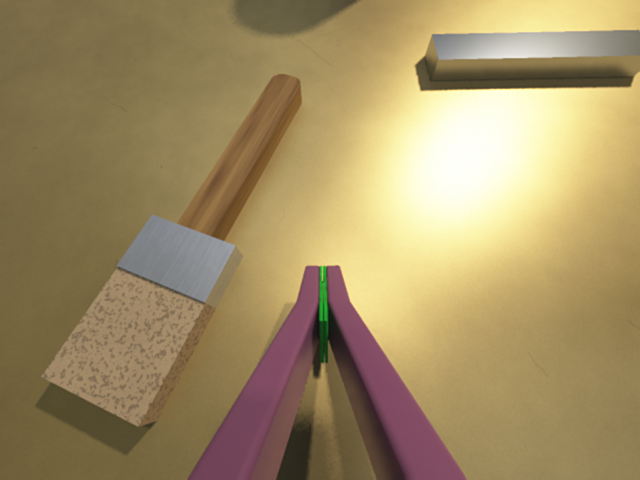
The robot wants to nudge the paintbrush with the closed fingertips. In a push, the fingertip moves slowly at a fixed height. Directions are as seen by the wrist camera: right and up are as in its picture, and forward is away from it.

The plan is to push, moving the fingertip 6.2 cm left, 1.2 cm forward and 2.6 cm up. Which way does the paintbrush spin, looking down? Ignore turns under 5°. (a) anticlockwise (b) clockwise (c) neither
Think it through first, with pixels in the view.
The push goes from (323, 283) to (188, 224).
In the view, it goes mostly left.
The center of mass is at (200, 233).
The push's line passes through the center of mass.
Pushing left, through the center of mass, slides it with almost no turn.
Answer: c
